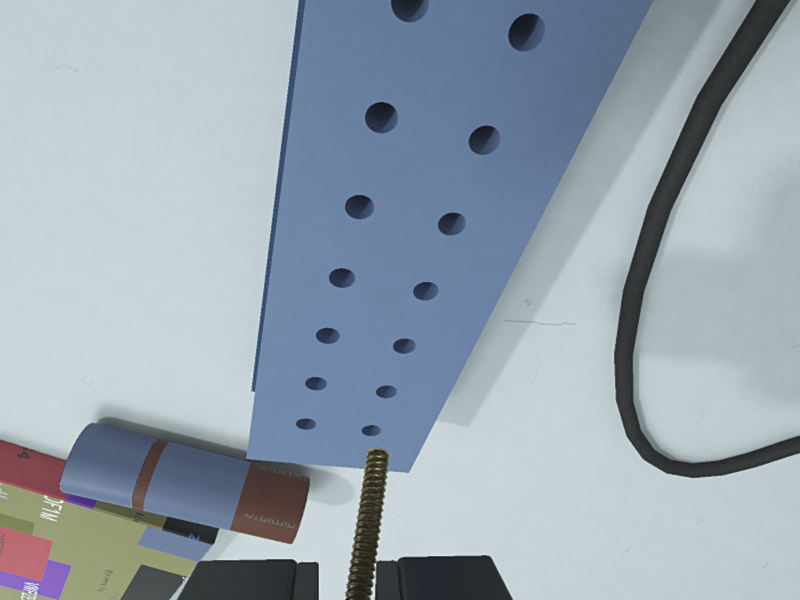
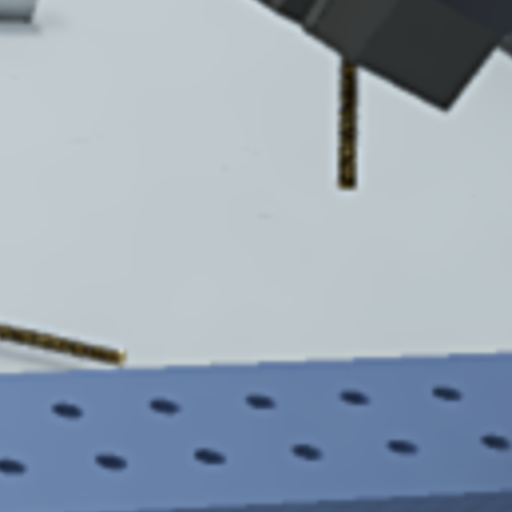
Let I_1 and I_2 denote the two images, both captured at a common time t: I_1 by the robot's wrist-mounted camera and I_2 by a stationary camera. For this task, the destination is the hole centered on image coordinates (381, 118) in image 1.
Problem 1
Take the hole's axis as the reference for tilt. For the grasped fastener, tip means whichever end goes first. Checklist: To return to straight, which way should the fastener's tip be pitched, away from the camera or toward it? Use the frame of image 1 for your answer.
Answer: The tip should be pitched 5° away from the camera.
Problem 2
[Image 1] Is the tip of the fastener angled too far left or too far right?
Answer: Too far right
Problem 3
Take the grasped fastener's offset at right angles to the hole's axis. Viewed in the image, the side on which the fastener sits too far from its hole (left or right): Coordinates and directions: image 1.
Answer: Left
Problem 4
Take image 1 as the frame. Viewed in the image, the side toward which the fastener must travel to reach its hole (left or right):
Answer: Right
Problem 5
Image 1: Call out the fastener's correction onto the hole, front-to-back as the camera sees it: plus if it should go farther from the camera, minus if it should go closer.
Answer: -26 mm
